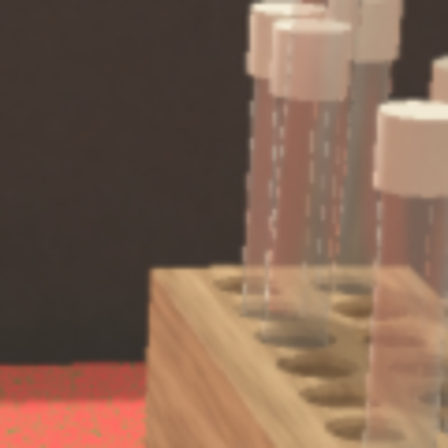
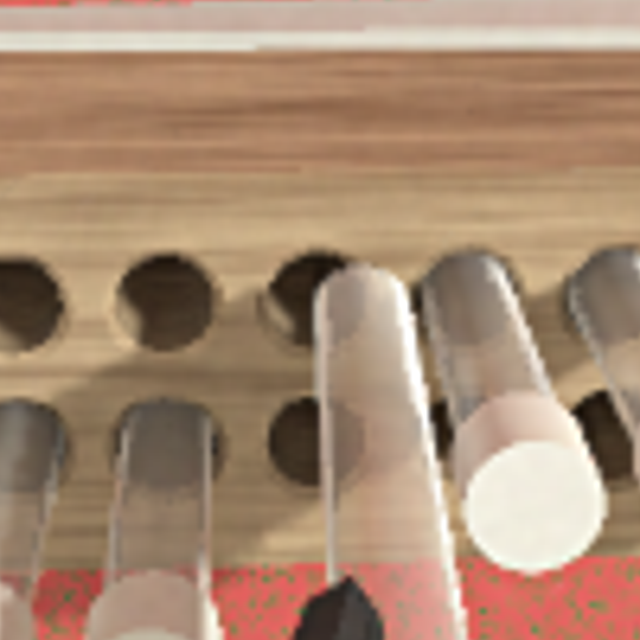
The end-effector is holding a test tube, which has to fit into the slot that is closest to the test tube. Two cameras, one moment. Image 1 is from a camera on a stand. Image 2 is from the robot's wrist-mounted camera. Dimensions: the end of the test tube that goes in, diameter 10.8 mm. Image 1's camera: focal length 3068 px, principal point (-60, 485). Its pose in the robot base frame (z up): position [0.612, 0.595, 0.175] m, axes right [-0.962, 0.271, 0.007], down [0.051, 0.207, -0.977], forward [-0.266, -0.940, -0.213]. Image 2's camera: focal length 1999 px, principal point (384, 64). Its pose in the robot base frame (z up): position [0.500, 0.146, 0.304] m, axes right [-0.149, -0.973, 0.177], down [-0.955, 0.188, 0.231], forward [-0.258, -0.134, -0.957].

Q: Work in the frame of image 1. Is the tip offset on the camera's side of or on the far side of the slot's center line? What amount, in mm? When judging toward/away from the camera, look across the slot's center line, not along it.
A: Far side, 3.9 mm
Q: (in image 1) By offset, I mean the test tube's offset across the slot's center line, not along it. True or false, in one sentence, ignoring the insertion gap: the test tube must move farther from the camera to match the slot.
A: False, it must not move farther from the camera.
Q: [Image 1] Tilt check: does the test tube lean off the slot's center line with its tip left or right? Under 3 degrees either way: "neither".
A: neither
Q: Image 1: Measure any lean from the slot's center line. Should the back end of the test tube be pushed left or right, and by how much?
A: Left, 2°
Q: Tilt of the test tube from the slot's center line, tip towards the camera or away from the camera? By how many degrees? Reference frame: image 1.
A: Away, 1 degree
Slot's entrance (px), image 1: (318, 366)
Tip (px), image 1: (298, 310)
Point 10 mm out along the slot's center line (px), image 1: (321, 308)
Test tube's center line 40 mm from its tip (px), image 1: (321, 73)
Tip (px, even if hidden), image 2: (361, 307)
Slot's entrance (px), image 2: (317, 304)
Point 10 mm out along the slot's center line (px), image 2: (320, 336)
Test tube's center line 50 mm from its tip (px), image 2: (385, 522)
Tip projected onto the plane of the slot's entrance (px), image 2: (357, 281)
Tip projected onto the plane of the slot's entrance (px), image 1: (295, 358)
